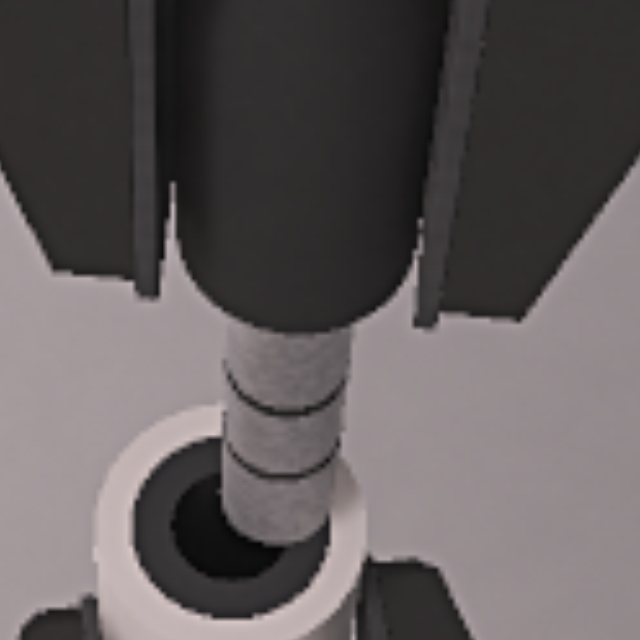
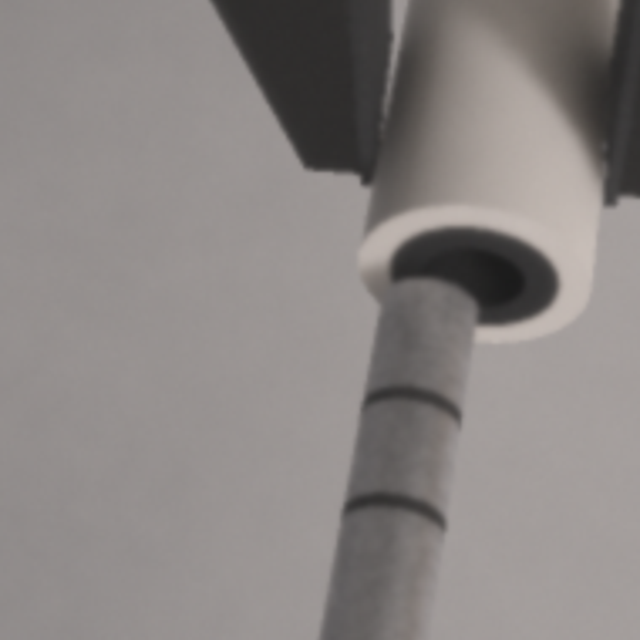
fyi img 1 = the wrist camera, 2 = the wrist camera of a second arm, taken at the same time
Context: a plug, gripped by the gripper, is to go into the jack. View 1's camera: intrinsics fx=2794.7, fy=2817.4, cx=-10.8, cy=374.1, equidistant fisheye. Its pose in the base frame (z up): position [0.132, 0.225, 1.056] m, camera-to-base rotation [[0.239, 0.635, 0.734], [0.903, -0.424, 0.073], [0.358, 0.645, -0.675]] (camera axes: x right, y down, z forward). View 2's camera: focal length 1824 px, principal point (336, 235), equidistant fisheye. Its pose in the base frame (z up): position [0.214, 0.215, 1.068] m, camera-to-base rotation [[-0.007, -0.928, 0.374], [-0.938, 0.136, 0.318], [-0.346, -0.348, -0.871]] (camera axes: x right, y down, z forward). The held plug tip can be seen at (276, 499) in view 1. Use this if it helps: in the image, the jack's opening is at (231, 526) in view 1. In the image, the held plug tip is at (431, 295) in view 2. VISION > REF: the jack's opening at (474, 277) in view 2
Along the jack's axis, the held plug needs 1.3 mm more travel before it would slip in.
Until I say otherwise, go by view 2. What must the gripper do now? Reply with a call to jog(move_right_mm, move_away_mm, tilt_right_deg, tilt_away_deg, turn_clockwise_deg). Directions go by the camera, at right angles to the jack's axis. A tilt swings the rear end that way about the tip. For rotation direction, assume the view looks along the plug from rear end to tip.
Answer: jog(2.6, -0.9, 0, 0, 0)
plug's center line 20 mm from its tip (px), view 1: (289, 329)
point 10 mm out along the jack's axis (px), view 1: (234, 448)
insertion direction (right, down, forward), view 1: [0.06, 0.46, 0.89]
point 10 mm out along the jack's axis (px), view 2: (454, 407)
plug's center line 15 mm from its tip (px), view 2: (398, 496)
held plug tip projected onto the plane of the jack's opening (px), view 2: (433, 279)
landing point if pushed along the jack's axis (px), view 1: (275, 509)
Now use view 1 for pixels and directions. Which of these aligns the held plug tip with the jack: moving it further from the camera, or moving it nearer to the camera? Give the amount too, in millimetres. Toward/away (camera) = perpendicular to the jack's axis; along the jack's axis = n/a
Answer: 1.2 mm nearer
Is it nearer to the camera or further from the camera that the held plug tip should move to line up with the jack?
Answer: nearer
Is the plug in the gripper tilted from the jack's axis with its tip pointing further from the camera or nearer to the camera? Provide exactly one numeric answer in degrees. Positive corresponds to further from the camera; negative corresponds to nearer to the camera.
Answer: 0
